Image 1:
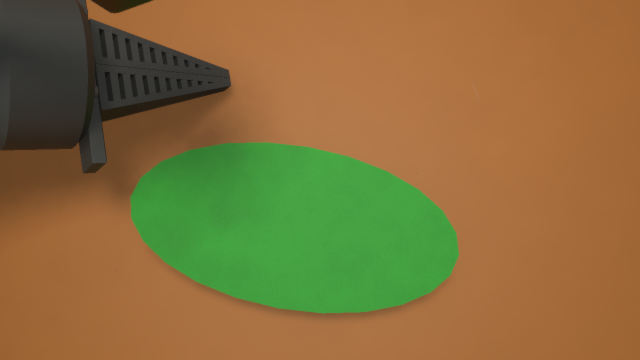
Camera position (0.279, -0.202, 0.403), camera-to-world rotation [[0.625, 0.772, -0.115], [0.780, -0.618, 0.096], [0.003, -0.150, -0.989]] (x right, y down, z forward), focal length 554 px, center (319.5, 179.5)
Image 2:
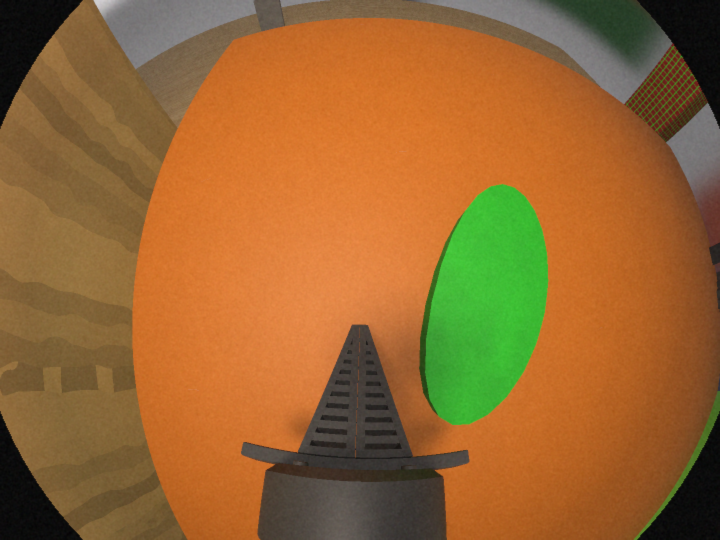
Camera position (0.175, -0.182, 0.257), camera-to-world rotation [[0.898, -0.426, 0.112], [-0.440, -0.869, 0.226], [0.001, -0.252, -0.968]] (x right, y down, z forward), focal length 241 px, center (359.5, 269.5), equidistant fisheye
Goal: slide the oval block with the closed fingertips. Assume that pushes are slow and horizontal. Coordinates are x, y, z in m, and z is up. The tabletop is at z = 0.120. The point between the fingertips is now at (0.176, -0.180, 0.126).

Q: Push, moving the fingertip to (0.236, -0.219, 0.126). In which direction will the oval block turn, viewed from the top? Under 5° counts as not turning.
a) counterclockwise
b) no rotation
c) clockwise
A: a

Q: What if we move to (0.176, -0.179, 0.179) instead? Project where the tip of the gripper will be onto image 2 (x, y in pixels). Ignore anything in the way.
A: (357, 323)
